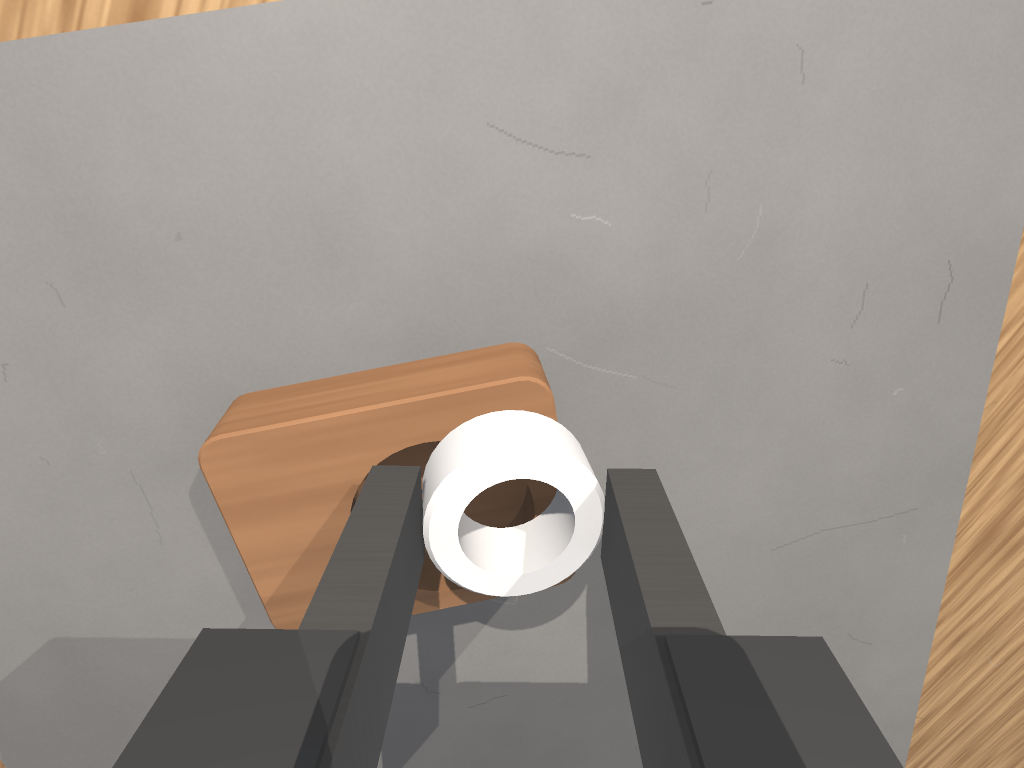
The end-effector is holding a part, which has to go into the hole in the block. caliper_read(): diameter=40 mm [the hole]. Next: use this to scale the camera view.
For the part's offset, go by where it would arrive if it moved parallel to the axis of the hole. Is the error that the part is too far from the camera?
No
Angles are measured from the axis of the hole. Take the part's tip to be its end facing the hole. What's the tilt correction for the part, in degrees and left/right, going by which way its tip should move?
2° right
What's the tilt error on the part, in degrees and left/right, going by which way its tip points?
2° left
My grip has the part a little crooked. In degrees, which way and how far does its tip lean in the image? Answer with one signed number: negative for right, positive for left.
2°
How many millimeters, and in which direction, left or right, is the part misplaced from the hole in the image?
14.1 mm, right
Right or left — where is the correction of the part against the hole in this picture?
Left
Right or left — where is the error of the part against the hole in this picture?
Right
